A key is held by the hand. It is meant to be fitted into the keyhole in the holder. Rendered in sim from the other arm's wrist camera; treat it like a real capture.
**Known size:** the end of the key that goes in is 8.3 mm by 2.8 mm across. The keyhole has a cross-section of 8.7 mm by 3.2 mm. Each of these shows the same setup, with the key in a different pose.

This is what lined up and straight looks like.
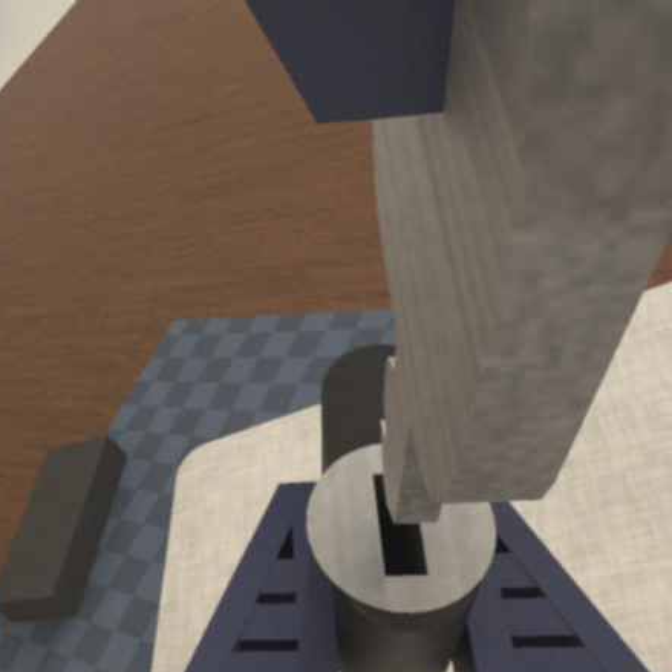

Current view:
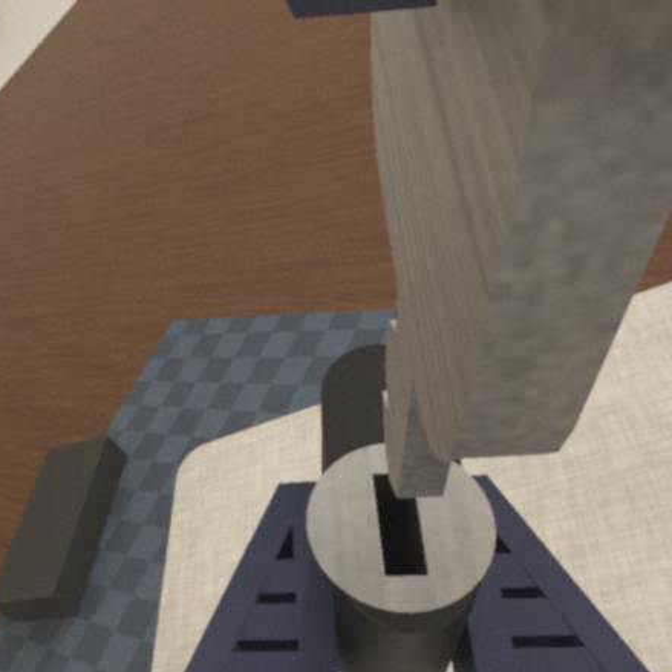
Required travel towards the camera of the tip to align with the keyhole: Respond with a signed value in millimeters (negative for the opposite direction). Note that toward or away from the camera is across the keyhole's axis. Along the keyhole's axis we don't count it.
-0.2

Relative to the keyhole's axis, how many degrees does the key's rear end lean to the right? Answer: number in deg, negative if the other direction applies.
0

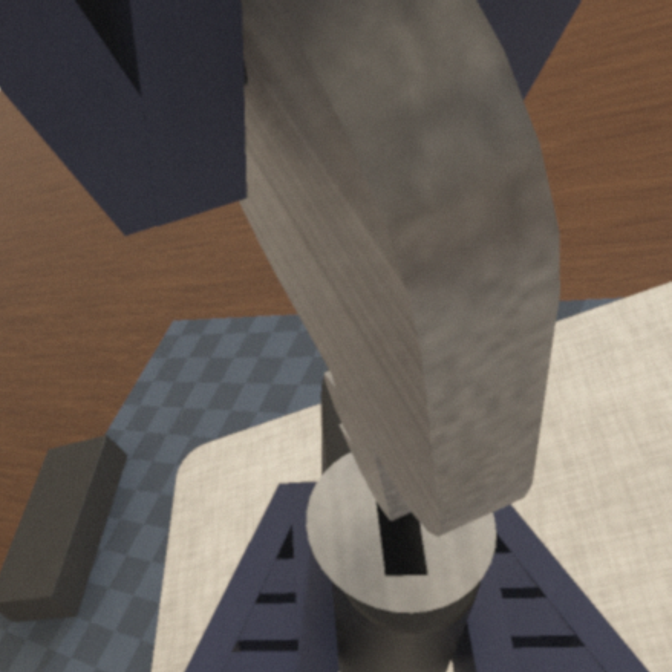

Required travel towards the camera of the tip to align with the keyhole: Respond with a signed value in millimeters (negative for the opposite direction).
0.4

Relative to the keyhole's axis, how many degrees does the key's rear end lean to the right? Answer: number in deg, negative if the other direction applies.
-7
